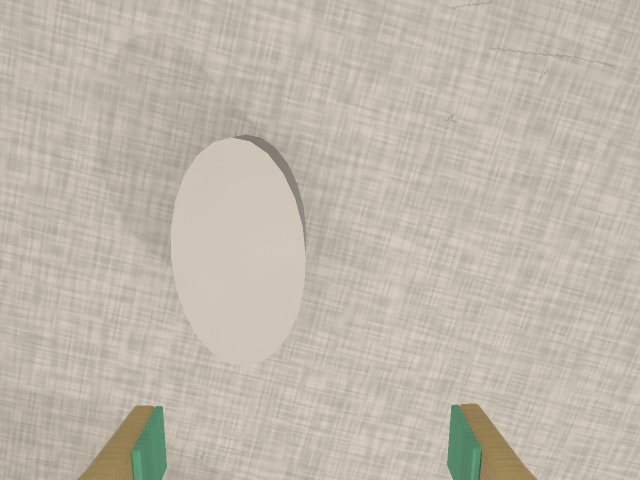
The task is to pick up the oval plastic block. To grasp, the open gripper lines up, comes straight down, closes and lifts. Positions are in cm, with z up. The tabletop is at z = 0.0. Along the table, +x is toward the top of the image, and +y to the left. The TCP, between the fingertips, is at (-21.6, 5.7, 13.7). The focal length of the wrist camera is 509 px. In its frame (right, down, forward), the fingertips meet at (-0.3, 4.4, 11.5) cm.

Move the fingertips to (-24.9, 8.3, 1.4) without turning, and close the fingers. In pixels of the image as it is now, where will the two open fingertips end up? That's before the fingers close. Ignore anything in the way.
(185, 342) and (320, 342)

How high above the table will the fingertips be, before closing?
1.4 cm

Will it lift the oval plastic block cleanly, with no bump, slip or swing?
No

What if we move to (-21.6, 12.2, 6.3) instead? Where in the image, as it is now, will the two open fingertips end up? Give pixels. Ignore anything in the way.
(41, 315) and (217, 315)

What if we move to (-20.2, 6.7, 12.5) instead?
(134, 356) and (397, 355)
